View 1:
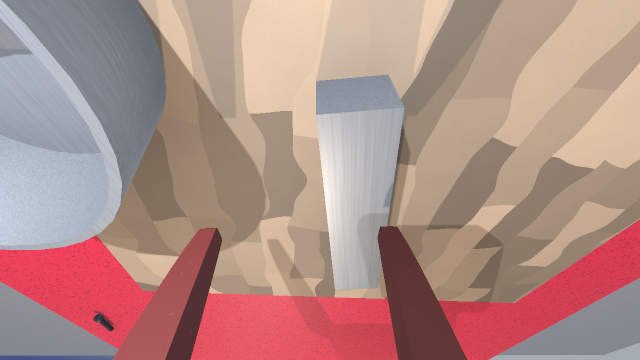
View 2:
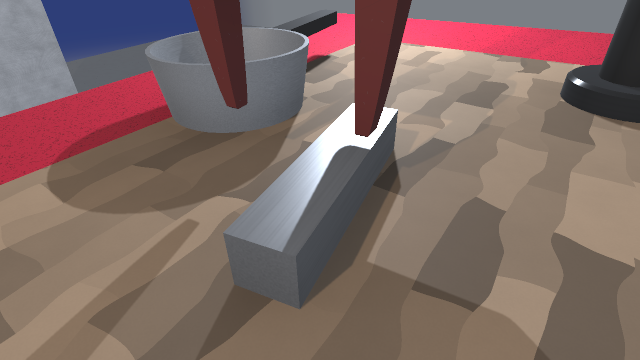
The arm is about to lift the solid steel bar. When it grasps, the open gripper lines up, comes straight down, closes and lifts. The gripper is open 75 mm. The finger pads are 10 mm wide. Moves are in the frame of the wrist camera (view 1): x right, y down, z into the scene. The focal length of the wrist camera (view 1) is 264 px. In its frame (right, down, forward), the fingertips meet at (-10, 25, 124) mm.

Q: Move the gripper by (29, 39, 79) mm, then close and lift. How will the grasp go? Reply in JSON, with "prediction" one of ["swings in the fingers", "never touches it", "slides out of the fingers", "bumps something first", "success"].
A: {"prediction": "swings in the fingers"}

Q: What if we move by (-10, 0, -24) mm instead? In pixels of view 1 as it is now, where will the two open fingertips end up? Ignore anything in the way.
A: (170, 245) and (367, 243)

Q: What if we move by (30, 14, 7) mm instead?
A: (285, 259) and (436, 257)

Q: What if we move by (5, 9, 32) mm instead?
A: (249, 236) and (375, 235)

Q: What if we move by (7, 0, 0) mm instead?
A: (234, 233) and (393, 231)

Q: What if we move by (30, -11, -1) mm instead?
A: (283, 209) and (444, 207)
